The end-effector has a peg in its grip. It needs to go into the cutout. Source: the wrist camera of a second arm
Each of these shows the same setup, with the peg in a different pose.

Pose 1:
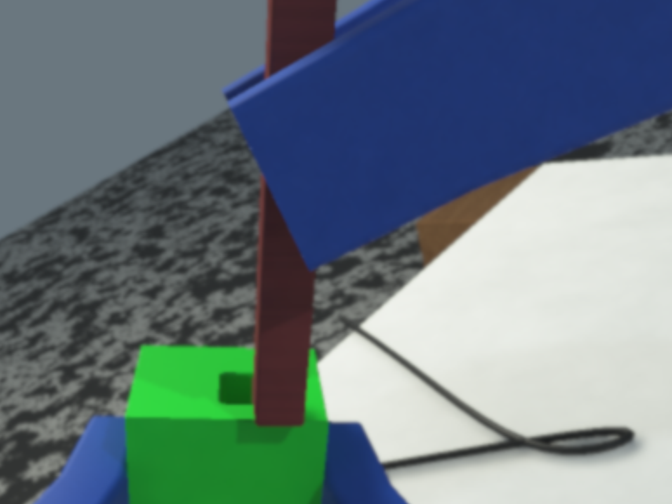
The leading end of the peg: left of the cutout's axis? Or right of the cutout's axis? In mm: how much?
5.2 mm right
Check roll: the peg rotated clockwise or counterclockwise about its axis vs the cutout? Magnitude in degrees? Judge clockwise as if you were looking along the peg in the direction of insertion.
1 degree counterclockwise
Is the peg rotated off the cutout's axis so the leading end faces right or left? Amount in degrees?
0 degrees
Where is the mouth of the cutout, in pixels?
[246, 388]
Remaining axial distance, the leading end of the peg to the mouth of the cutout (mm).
0.9 mm

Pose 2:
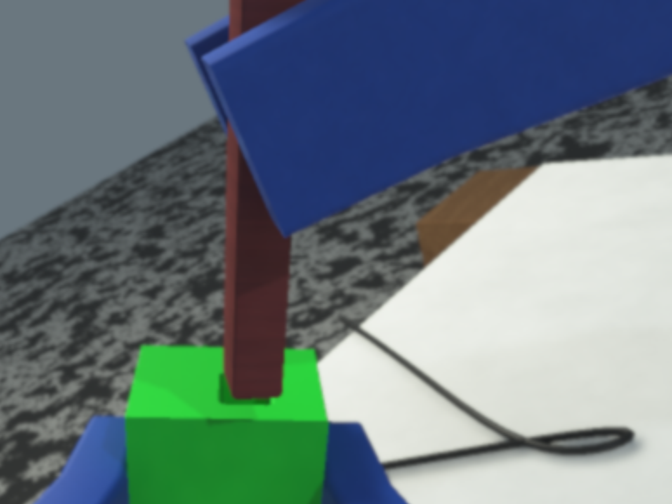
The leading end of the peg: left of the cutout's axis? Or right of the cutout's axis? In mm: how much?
0.9 mm right
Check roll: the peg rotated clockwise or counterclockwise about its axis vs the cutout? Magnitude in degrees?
9 degrees counterclockwise
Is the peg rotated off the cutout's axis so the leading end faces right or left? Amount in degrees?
0 degrees
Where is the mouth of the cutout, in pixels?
[246, 388]
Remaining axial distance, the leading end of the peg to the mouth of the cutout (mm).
6.0 mm

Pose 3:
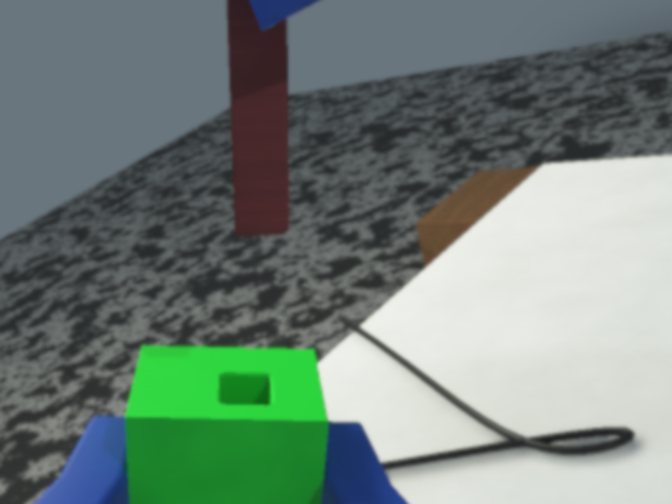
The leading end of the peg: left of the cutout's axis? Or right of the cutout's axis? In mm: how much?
1.4 mm right
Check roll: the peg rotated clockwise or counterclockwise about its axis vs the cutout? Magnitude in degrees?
0 degrees
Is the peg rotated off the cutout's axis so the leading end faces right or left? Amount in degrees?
4 degrees right
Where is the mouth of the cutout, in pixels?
[246, 388]
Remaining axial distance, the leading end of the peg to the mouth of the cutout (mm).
27.8 mm

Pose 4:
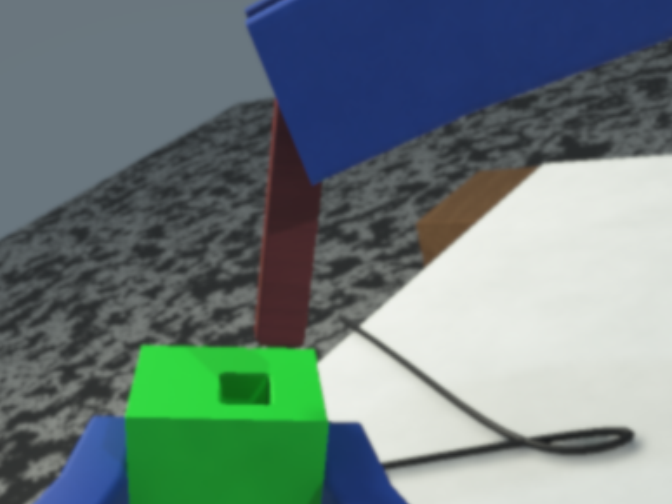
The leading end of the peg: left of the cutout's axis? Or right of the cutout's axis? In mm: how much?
4.9 mm right
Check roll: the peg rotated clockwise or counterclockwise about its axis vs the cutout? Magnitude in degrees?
0 degrees
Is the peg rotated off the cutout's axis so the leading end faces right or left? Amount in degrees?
3 degrees left
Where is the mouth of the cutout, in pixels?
[246, 388]
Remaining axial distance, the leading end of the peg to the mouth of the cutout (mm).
9.1 mm

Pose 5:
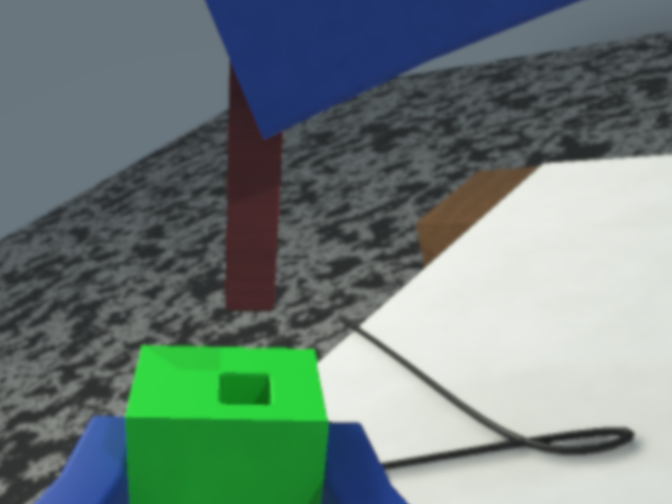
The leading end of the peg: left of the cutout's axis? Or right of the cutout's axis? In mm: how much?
0.0 mm
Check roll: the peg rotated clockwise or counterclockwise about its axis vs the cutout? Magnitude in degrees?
0 degrees
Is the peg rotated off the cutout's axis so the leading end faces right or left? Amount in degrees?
0 degrees
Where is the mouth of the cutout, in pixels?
[246, 388]
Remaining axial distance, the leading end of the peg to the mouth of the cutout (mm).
15.1 mm

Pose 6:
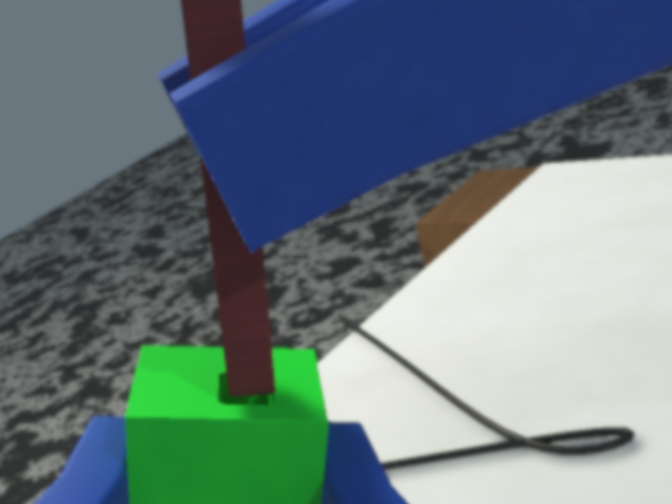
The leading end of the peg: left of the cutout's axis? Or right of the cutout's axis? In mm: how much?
1.0 mm right
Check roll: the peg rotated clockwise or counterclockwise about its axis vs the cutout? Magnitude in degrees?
0 degrees
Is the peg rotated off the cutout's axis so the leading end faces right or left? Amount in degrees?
7 degrees right
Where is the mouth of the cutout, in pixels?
[246, 388]
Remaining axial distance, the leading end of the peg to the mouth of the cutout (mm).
1.7 mm

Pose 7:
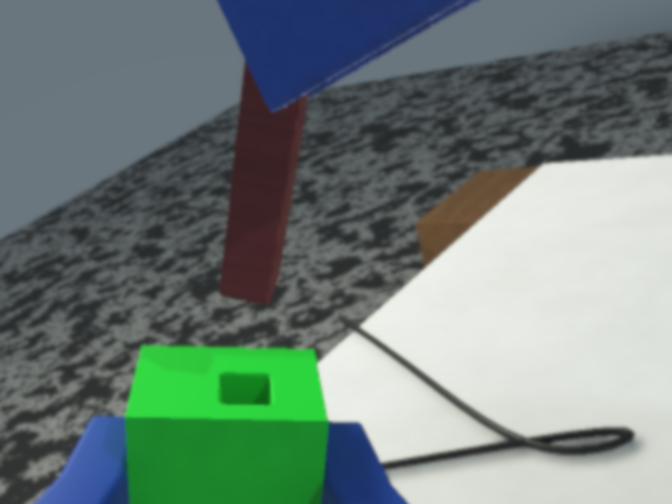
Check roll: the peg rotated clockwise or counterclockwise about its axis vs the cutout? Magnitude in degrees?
12 degrees clockwise
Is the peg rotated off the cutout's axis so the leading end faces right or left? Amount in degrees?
5 degrees left
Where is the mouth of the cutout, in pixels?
[246, 388]
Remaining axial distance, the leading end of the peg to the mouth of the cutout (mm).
18.5 mm

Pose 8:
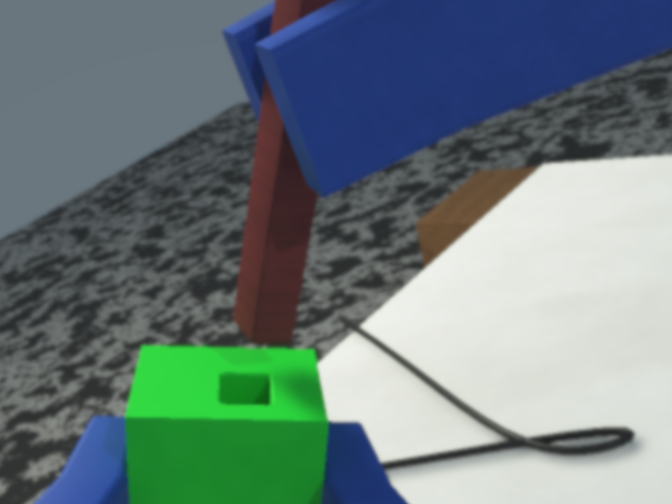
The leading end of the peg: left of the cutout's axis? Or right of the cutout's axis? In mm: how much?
2.2 mm right
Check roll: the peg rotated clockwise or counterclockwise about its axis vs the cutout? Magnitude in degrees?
20 degrees counterclockwise
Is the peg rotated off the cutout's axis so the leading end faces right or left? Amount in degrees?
6 degrees left
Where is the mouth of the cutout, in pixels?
[246, 388]
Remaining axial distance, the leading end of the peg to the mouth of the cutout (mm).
5.4 mm
